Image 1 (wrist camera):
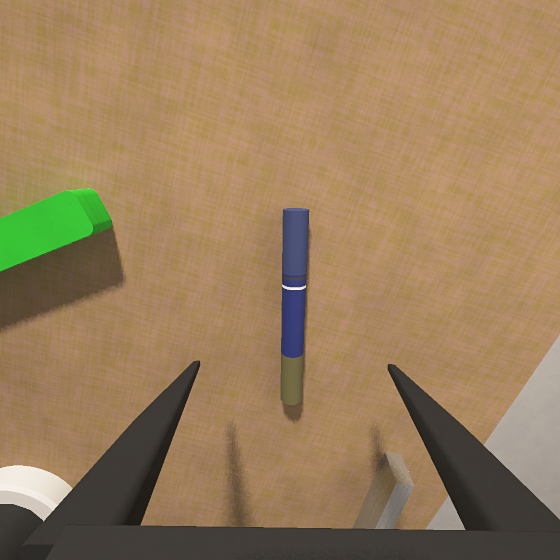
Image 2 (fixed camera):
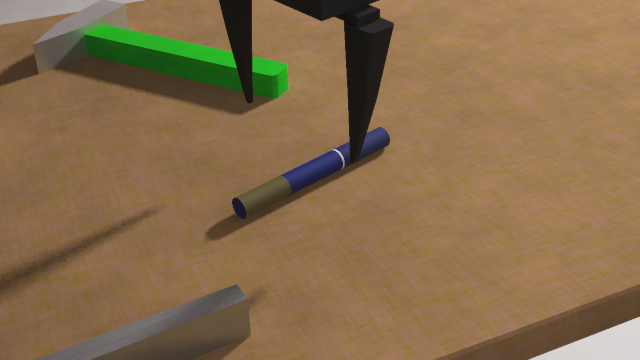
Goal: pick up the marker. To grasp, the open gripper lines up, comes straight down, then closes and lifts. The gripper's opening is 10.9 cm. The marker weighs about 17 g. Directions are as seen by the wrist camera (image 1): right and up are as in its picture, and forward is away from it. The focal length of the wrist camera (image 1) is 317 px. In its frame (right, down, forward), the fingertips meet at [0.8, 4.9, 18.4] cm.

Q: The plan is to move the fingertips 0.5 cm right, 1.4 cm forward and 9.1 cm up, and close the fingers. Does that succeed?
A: Yes
